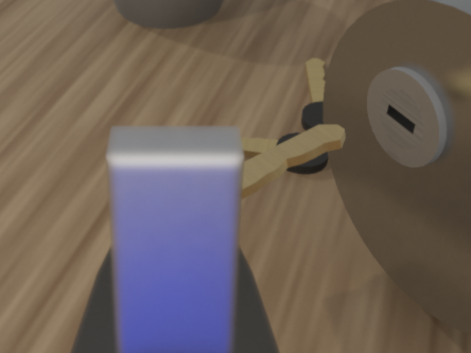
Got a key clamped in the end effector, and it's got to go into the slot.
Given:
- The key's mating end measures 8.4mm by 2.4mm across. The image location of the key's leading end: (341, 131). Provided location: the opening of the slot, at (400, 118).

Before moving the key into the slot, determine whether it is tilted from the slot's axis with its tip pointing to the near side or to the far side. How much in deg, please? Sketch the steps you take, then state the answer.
Tip at (341, 131)
20 mm back along its center line: (266, 169)
If it were straight, that would be at (265, 158)
The difference has a component of 4.4 px to the far side
At about 2.04 px/mm, that's 4.4 / 2.04 = 2.2 mm
Its rear end leans asin(2.2 / 20) = 6° that way, so its tip points to the near side
Answer: 6 degrees to the near side
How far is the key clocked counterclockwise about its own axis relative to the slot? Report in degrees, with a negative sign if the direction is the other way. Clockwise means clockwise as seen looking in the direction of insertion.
9
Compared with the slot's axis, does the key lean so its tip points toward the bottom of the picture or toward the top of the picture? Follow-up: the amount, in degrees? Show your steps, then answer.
Tip at (341, 131)
20 mm back along its center line: (266, 169)
If it were straight, that would be at (265, 158)
The difference has a component of 10.7 px toward the bottom of the picture
At about 4.65 px/mm, that's 10.7 / 4.65 = 2.3 mm
Its rear end leans asin(2.3 / 20) = 7° that way, so its tip points toward the top of the picture
Answer: 7 degrees up
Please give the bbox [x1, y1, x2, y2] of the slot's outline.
[386, 103, 415, 134]
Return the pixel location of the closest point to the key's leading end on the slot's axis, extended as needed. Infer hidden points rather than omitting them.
(349, 137)
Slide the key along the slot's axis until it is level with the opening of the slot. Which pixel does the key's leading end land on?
(392, 112)
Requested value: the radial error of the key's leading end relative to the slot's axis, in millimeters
2.8
